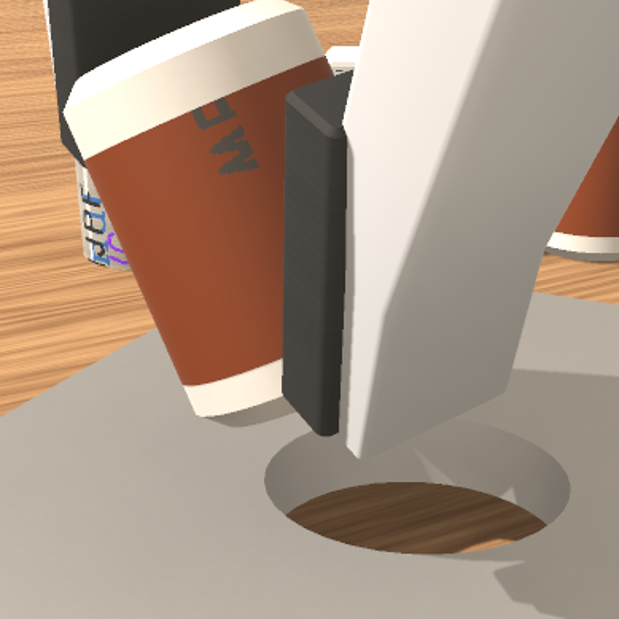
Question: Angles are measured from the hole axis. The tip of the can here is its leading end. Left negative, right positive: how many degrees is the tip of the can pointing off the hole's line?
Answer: 24°
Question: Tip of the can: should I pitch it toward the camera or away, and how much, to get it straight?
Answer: Away, 11°
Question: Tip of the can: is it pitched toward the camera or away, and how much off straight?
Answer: Toward, 11°
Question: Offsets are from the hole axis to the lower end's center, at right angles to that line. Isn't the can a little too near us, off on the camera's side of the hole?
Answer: Yes
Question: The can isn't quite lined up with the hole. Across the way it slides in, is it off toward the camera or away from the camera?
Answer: toward
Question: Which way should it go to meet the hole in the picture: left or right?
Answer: Right
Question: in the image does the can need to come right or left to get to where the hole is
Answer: right
